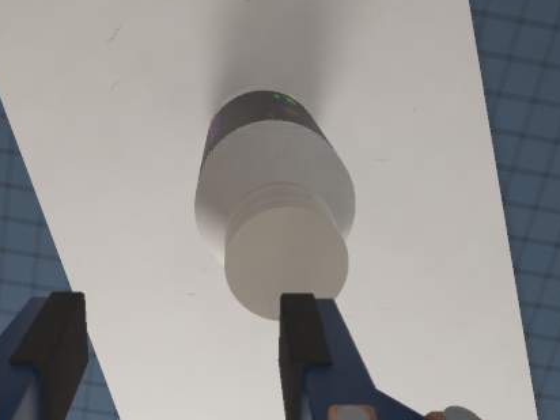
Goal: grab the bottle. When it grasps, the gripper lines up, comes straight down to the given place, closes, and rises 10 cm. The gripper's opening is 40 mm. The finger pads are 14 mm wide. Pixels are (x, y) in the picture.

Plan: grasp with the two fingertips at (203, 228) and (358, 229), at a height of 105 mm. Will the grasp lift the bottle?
Yes
